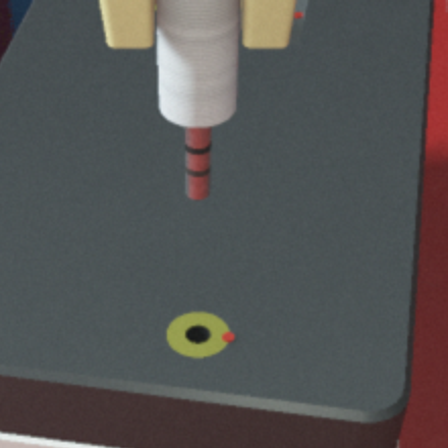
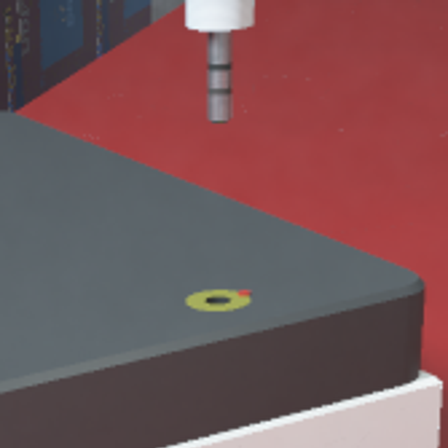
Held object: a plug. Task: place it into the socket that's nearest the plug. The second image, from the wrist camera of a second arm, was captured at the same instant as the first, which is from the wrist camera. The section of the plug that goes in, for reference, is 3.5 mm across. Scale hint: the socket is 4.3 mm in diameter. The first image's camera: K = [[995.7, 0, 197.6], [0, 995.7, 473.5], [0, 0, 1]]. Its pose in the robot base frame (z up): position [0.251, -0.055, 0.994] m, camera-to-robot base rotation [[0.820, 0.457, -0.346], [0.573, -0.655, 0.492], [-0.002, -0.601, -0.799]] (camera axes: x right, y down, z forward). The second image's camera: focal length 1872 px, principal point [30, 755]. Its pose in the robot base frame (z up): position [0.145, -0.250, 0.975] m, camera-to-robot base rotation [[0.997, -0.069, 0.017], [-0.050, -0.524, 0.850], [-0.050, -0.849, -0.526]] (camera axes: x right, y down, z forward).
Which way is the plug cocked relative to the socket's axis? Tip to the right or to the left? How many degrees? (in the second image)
0°
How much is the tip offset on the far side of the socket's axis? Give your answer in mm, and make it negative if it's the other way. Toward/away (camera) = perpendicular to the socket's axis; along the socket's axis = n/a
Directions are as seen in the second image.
-0.2
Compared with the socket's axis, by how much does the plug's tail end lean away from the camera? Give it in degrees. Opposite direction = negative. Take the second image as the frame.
0
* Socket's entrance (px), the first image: [198, 334]
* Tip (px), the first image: [198, 194]
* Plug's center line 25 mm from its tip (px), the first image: [198, 22]
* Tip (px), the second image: [219, 121]
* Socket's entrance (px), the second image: [218, 300]
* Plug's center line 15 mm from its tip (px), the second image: [220, 17]
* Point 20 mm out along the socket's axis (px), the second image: [218, 173]
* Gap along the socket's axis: 27.7 mm
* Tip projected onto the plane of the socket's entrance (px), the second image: [219, 300]
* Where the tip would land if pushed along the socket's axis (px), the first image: [198, 335]
